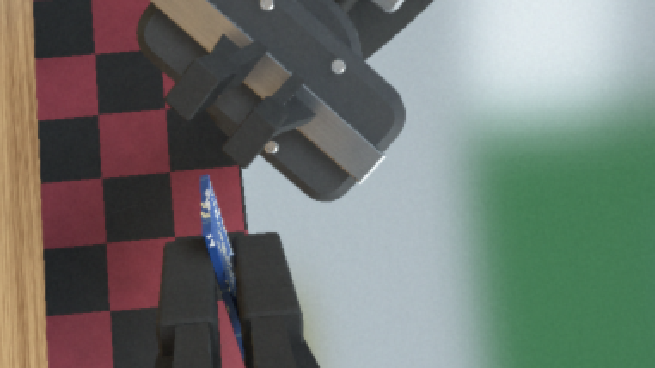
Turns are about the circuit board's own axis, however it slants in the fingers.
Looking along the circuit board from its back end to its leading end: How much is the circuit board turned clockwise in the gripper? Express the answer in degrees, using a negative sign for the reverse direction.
-11

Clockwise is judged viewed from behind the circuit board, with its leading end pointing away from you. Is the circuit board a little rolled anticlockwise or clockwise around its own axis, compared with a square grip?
Anticlockwise

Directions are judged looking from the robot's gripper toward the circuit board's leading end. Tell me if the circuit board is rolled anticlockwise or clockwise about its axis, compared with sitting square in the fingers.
Anticlockwise

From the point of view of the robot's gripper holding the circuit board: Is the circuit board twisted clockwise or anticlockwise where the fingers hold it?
Anticlockwise
